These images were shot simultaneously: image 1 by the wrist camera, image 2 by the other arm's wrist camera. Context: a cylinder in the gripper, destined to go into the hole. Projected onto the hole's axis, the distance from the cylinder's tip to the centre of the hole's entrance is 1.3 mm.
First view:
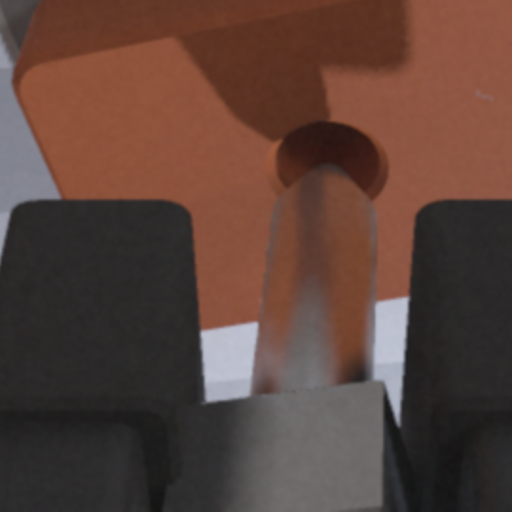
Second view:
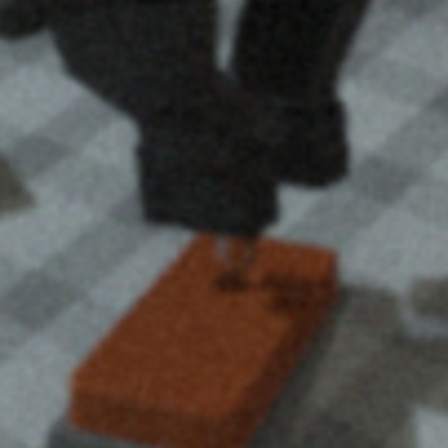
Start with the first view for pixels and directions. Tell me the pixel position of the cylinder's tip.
(327, 178)
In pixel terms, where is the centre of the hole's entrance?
(327, 168)
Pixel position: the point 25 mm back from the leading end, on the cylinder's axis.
(307, 455)
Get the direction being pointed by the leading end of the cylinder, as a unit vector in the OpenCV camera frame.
[0.06, -0.54, 0.84]
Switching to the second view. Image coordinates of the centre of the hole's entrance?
(237, 281)
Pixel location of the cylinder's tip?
(237, 275)
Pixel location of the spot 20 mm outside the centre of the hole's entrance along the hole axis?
(239, 182)
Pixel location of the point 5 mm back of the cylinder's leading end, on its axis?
(238, 251)
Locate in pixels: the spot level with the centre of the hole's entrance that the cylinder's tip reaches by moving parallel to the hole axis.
(237, 282)
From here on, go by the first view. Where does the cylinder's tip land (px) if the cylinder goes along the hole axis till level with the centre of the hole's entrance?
(327, 167)
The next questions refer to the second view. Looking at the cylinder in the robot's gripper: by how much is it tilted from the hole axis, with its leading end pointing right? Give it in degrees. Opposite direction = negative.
-1
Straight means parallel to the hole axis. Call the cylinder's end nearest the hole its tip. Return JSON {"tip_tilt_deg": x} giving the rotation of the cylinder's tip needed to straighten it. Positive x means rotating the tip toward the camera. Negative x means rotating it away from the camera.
{"tip_tilt_deg": -2}
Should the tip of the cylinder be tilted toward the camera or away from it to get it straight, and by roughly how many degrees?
Away from the camera, 2°
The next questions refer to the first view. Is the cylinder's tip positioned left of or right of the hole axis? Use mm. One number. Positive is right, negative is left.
0
